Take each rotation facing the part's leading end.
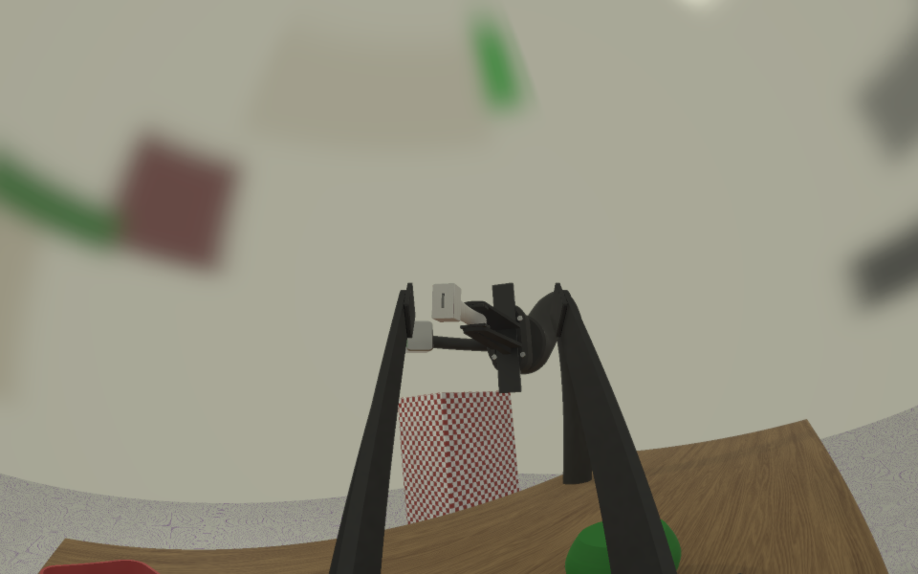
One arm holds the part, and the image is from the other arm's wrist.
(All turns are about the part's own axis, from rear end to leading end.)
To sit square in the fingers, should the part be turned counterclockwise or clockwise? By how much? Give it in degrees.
4.2° counterclockwise
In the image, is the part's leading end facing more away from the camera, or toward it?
toward
